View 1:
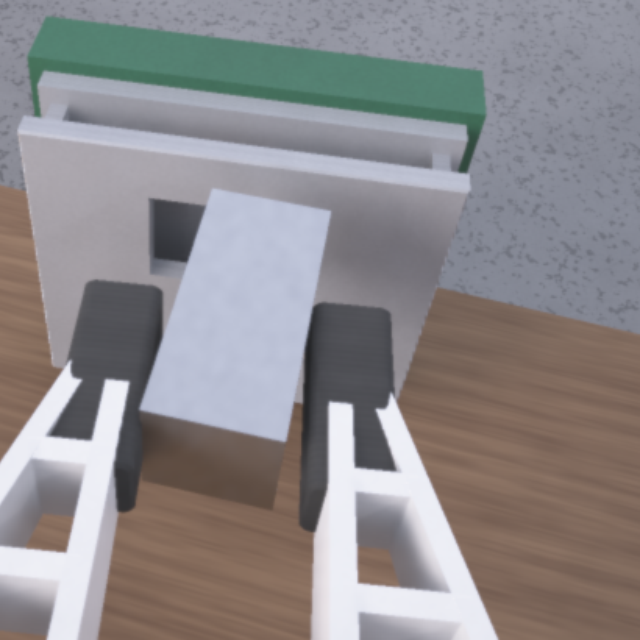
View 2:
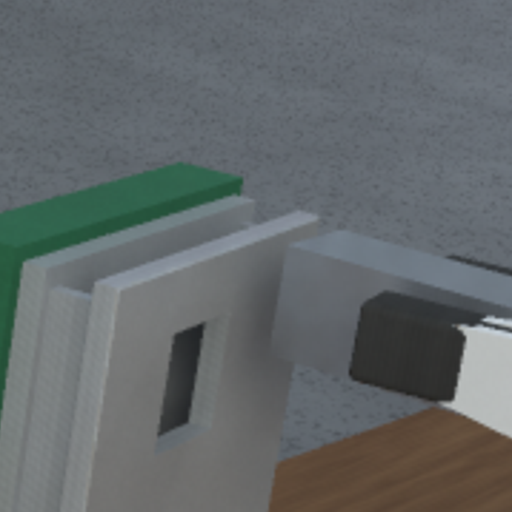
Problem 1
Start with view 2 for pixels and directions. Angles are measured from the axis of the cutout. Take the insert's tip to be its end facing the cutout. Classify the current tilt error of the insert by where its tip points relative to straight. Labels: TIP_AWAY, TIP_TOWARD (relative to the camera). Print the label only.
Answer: TIP_AWAY
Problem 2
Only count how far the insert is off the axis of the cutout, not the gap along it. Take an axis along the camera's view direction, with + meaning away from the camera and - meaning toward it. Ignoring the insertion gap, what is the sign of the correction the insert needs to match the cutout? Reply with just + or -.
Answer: -
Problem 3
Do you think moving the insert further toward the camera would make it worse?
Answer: No
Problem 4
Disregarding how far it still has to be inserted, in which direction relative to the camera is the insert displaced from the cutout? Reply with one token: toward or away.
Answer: away
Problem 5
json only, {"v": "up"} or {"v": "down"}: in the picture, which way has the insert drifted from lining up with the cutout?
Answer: {"v": "up"}
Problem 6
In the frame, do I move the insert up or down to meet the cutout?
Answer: down
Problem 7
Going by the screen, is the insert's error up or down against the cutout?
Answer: The error is up on the screen.
